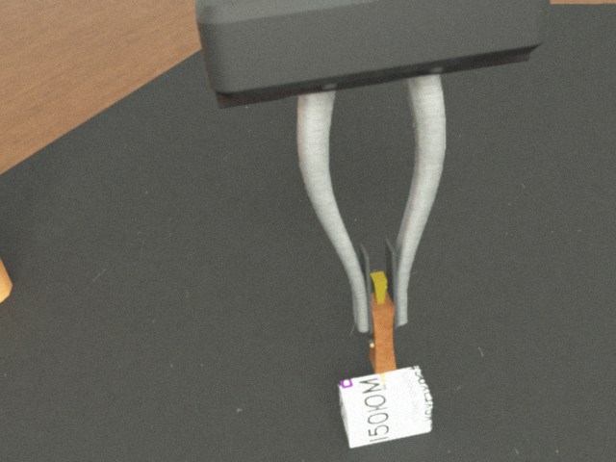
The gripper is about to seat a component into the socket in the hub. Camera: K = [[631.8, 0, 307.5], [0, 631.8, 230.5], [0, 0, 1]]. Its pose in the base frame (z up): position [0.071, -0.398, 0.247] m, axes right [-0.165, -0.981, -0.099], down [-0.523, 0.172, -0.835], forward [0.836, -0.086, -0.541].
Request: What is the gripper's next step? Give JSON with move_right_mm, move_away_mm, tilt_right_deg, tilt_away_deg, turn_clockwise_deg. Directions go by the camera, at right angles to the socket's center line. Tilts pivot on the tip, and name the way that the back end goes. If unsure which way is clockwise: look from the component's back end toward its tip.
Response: {"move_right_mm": 0.0, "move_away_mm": 0.0, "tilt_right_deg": 0, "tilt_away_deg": 0, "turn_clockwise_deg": 0}
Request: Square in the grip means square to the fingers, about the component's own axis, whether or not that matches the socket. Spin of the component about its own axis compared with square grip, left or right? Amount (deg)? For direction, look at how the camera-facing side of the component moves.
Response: Hard to tell from this view: somewhere between 4° left and 26° right. A closer look or another angle would help.
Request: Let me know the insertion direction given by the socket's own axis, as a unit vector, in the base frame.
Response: [0.00, 0.00, -1.00]
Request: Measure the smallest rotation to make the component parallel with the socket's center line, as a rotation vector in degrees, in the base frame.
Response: [0, 0, 0]
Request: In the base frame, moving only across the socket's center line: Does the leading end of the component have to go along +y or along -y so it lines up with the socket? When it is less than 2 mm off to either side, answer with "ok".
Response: ok
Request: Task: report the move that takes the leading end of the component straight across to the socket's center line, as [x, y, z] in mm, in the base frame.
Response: [0.0, 0.0, 0.0]
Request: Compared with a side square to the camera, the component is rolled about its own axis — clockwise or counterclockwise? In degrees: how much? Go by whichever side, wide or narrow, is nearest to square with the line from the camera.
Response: Can't tell exactly from this view: probably between 3° counterclockwise and 34° counterclockwise. I'd look again from closer, or from another side.
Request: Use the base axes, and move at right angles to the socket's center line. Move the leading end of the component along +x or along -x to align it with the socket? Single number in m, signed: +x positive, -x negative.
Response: 0.0000
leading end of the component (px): x=383, y=380
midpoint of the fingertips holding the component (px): x=380, y=323
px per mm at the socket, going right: 2.2
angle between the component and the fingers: 0°
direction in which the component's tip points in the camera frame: [0.10, 0.84, 0.54]
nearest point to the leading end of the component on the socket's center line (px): x=383, y=380
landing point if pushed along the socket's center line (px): x=383, y=386
